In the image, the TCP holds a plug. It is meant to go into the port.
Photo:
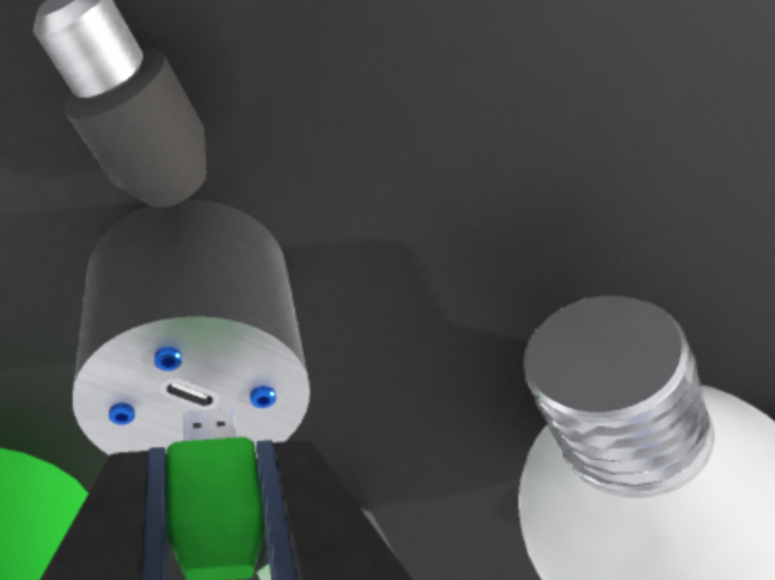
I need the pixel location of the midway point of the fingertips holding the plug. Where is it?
(211, 463)
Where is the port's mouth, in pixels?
(189, 394)
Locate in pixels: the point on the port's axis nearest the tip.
(190, 415)
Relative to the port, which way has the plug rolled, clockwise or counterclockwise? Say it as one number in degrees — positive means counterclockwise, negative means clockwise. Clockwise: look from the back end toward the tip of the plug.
+35
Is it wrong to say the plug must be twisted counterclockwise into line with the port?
Yes
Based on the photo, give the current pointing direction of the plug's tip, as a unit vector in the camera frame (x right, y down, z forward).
[-0.06, -0.62, 0.78]
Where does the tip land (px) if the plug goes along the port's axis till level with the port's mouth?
(206, 393)
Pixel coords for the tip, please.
(208, 413)
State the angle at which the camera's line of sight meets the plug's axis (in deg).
49°
